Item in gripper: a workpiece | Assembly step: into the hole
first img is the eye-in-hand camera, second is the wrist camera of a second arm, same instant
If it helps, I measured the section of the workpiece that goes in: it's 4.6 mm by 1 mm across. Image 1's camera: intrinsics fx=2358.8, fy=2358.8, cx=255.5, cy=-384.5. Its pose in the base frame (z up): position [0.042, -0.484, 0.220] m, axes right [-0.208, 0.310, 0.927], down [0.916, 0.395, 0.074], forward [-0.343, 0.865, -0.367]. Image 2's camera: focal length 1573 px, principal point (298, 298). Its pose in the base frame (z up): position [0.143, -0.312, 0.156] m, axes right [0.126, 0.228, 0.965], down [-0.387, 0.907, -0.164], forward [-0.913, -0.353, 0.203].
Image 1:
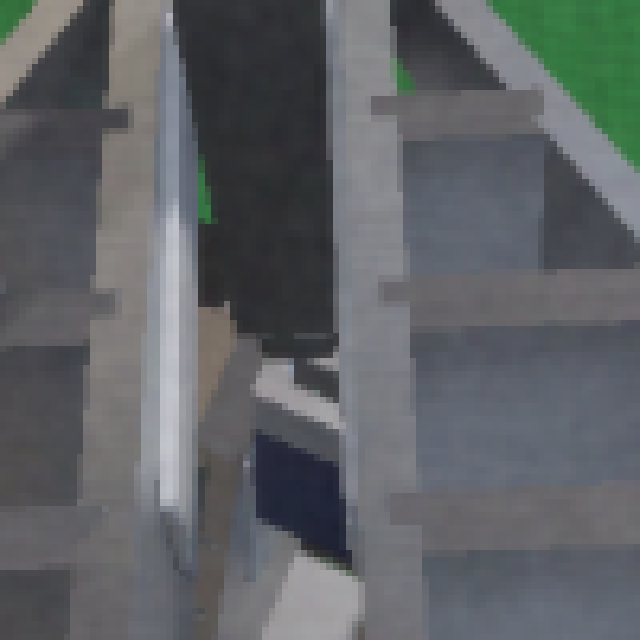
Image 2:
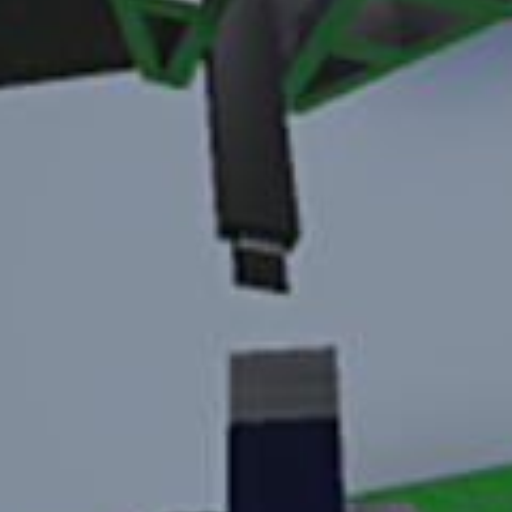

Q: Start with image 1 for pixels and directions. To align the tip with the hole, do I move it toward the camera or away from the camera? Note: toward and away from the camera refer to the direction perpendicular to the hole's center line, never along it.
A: away
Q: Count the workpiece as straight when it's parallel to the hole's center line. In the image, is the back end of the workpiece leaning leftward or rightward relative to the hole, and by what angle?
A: Leftward, 4°
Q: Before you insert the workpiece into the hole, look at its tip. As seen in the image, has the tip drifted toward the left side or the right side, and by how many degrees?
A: The right side, 4 degrees
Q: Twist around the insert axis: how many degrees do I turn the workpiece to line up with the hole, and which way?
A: 25°, clockwise
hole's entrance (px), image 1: (329, 384)
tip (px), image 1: (299, 351)
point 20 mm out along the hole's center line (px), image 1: (335, 245)
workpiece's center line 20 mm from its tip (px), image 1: (276, 188)
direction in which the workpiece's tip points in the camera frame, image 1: [0.07, 0.63, 0.77]
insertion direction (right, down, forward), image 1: [0.01, 0.61, 0.79]
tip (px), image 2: (264, 287)
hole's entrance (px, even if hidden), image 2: (284, 367)
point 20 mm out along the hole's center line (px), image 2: (281, 171)
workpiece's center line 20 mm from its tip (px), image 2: (246, 106)
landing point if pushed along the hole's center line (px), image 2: (264, 358)
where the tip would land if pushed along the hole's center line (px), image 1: (299, 394)
